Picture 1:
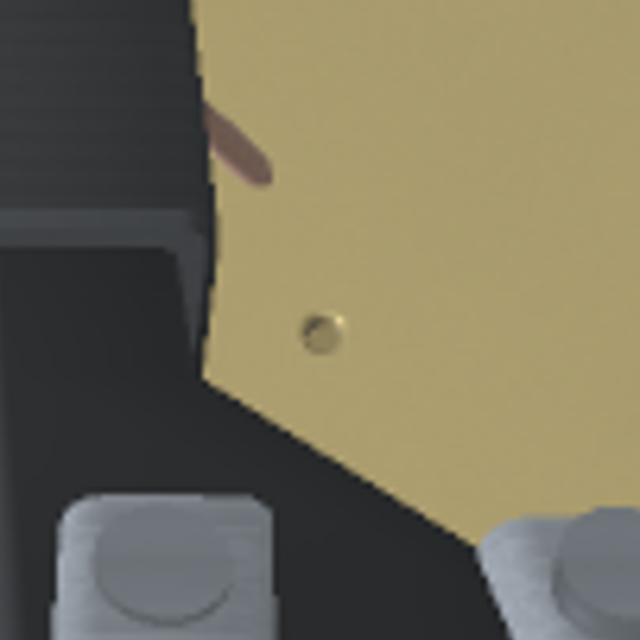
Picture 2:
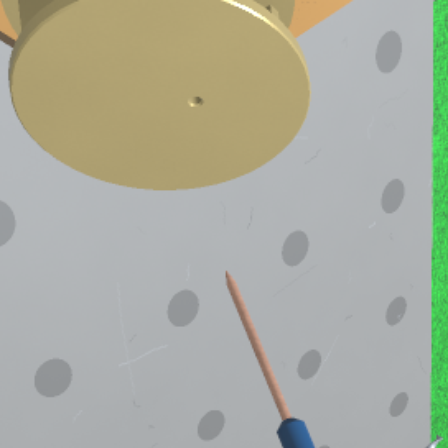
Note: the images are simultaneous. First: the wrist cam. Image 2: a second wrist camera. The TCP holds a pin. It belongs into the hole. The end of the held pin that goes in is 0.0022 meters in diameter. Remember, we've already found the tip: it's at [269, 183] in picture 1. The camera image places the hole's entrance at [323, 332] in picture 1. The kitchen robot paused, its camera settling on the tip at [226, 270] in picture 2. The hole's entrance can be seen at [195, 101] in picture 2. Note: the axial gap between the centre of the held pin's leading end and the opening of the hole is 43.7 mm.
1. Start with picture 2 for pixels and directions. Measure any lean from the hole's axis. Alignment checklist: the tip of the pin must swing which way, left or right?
right
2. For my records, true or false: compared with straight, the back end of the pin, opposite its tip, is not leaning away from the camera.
True
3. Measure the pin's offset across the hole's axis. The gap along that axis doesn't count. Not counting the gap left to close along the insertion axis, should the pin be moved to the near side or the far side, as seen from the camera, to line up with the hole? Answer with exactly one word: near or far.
far
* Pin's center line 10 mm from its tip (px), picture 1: [222, 138]
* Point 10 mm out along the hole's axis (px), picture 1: [316, 295]
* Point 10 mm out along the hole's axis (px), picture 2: [201, 141]
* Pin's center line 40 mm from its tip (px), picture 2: [291, 430]
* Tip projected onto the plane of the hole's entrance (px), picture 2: [200, 94]
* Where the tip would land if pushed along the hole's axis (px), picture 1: [304, 361]
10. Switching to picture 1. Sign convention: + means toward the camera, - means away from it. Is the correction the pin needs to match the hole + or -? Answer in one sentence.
The correction is -.
